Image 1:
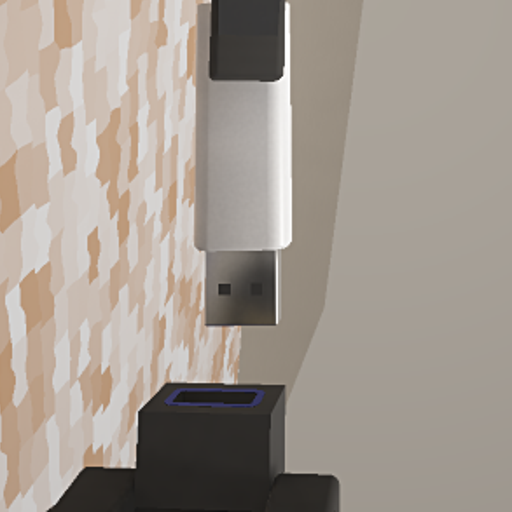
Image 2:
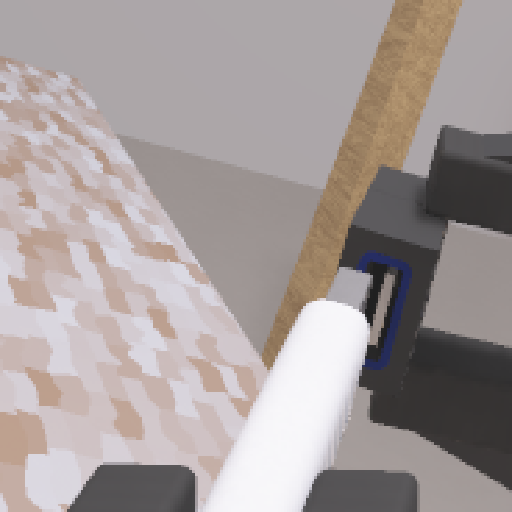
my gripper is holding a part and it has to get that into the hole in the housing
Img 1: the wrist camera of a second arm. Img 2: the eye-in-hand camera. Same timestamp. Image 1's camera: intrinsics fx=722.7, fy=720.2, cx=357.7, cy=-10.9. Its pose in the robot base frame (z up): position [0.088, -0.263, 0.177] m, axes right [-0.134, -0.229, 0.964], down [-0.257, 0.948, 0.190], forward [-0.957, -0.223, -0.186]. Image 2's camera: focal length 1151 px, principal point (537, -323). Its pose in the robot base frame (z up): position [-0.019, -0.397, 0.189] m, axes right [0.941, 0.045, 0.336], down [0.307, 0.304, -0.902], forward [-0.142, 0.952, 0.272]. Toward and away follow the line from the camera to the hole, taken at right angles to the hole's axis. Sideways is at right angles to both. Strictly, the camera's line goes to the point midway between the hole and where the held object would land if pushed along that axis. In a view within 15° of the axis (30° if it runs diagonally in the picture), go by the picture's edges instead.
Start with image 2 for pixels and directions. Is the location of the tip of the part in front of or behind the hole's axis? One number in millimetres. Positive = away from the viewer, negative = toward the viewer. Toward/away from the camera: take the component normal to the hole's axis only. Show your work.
Image 2: leading end at (345, 315), hole at (373, 310)
Image 1: leading end at (243, 322), hole at (215, 397)
Let g be the gap along the axis, d the offset away from image 2's camera, and s the offset to the right in image 2
s ≈ -3.2 mm
In image 2 it looks 1.8 mm out along the axis: 0.45 g + 0.89 d + 0.02 s = 1.8
In image 1 it looks 10.5 mm out along the axis: 0.95 g + 0.12 d - 0.29 s = 10.5
Solving: g = 10.5 mm, d = -3.2 mm
So: -3.2

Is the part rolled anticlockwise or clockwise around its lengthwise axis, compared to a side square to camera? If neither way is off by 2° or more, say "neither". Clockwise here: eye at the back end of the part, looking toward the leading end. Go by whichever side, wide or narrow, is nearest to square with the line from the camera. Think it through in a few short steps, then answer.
Across its leading end, its midline runs from (328, 310) to (362, 320)
Square to the camera, that would run from (329, 308) to (361, 323)
So it's rolled about 8° anticlockwise
So: Anticlockwise

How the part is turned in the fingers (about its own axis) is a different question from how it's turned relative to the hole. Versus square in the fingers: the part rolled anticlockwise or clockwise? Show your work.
Across its leading end, its midline runs from (328, 310) to (362, 320)
Square in the fingers, that would run from (327, 315) to (362, 316)
So it's rolled about 15° clockwise
So: Clockwise
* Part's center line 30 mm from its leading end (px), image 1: (243, 137)
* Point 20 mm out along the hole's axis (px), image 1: (219, 264)
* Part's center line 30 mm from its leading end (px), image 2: (281, 465)
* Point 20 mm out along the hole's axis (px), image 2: (341, 390)
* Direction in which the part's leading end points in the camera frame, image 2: [0.05, 0.04, 1.00]
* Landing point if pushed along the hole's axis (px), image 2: (361, 278)
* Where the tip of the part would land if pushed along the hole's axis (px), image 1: (241, 391)

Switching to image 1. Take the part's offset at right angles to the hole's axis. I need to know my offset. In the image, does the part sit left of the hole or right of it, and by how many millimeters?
Right of it, 4.1 mm

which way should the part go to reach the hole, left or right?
left
